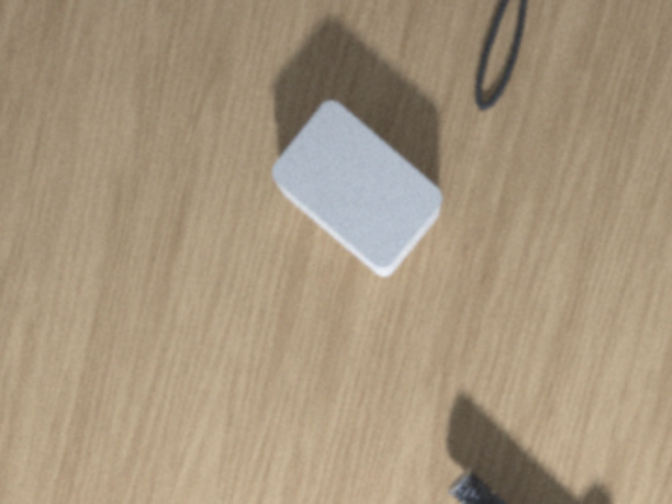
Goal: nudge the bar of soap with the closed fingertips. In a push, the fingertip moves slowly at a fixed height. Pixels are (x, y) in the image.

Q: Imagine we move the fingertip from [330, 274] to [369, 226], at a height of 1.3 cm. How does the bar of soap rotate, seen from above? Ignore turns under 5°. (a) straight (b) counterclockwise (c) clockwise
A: b

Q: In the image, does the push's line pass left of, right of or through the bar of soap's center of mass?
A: Right of it

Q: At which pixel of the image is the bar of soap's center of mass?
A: [358, 192]
